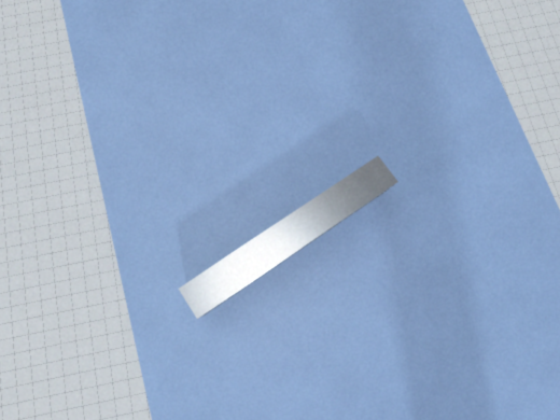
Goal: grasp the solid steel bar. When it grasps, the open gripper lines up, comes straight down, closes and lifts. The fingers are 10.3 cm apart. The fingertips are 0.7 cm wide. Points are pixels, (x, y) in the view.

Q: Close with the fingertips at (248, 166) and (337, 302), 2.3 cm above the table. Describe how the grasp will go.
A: It's held firmly, and lifts cleanly.
